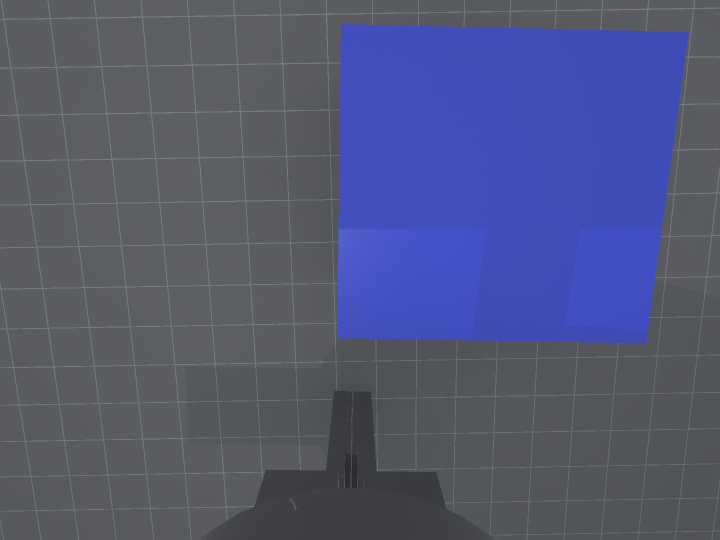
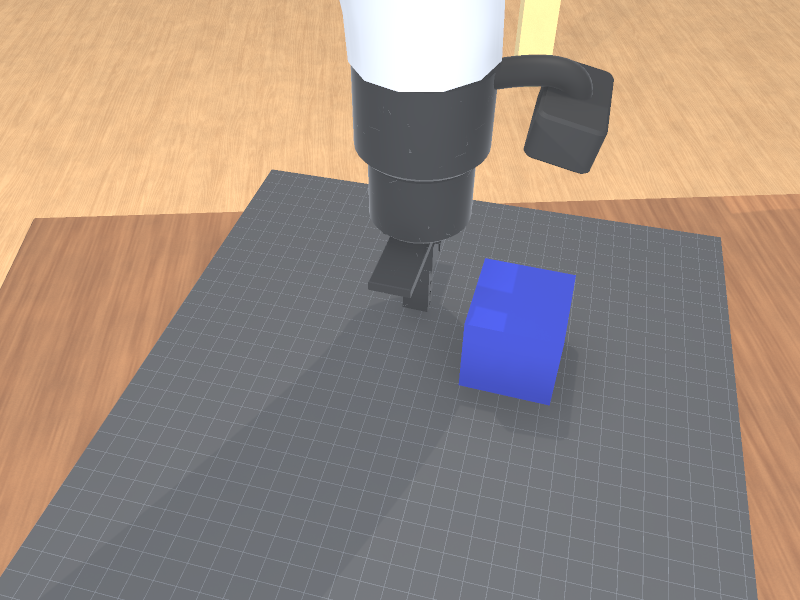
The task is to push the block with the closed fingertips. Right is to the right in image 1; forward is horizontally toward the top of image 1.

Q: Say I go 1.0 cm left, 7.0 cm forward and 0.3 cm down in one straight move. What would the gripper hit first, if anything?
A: The block
